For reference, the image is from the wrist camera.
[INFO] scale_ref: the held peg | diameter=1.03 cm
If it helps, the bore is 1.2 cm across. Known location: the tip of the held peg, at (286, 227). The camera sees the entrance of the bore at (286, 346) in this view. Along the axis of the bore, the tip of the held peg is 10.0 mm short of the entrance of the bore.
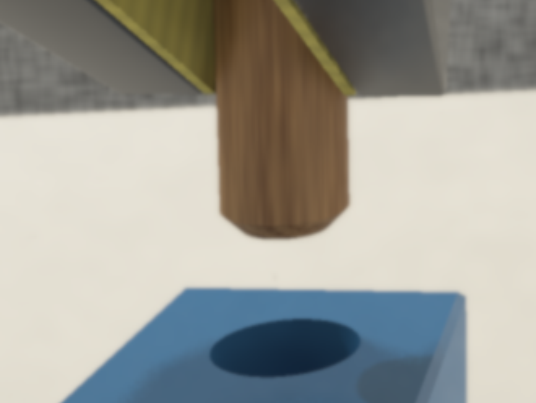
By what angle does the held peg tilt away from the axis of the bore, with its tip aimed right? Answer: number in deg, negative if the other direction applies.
0
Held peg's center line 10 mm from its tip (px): (283, 106)
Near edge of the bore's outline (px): (286, 376)
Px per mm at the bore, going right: 12.6
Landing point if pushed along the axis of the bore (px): (288, 344)
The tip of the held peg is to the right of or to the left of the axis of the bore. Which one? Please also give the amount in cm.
0.0 cm
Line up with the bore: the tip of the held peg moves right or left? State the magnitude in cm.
0.0 cm
